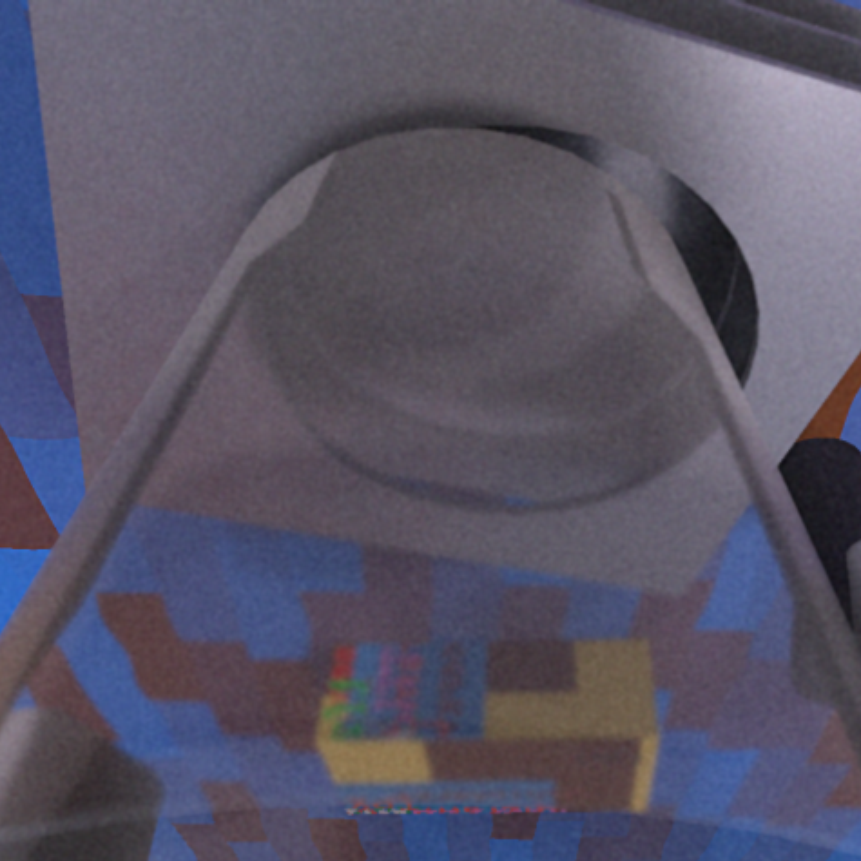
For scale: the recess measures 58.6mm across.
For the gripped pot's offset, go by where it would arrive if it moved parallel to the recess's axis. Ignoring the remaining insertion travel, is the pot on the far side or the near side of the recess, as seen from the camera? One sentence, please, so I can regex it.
It is on the near side.

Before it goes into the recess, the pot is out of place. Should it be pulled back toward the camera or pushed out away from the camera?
Pushed out

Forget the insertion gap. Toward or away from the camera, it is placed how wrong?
Too much toward the camera

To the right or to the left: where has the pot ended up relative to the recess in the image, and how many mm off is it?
To the left, 6 mm

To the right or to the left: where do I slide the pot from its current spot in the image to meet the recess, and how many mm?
To the right, 6 mm

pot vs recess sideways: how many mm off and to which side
6 mm, left
